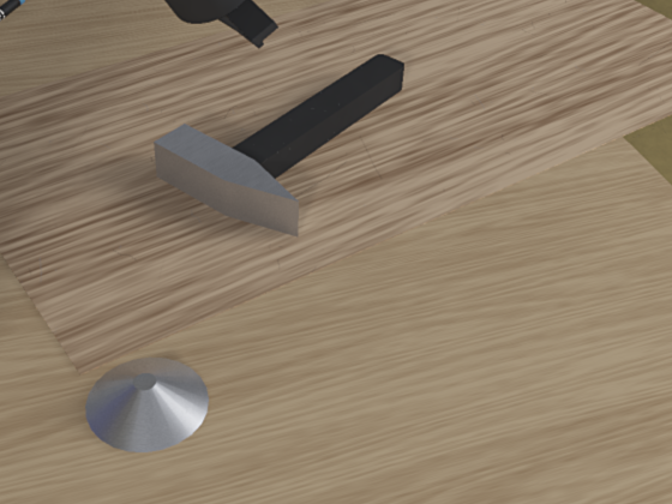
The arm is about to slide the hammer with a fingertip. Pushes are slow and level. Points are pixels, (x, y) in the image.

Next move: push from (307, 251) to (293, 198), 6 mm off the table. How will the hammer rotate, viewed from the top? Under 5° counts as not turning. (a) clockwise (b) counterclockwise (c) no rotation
b
